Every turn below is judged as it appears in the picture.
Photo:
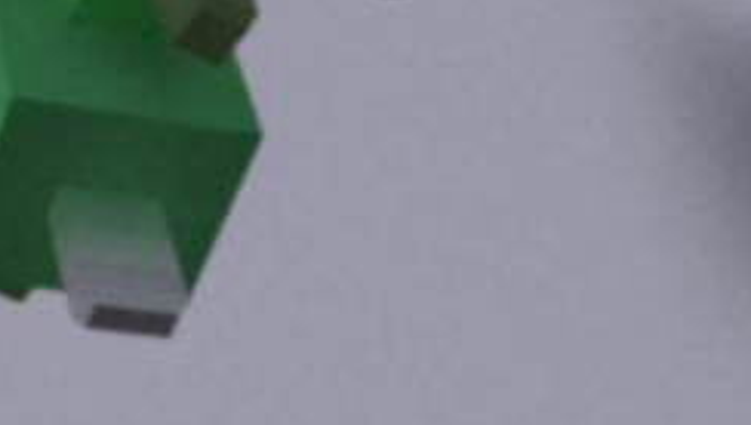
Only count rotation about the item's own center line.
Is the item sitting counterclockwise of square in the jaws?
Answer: yes

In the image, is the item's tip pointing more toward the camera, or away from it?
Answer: toward
